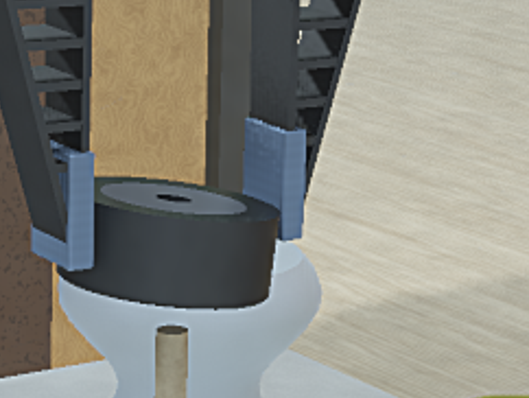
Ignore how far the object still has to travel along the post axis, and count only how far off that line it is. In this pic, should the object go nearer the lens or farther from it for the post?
Nearer

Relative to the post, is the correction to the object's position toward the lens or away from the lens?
Toward the lens

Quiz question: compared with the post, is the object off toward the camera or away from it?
Away from it

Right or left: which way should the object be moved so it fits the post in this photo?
right

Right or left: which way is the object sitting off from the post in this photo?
left

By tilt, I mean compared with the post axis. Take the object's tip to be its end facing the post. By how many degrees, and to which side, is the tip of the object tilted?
6° to the left

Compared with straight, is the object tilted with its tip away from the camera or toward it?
It's tilted with its tip toward the camera.

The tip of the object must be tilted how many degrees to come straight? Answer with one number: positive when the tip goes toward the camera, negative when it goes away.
-4°

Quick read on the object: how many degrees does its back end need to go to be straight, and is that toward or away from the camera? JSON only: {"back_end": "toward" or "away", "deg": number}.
{"back_end": "toward", "deg": 4}
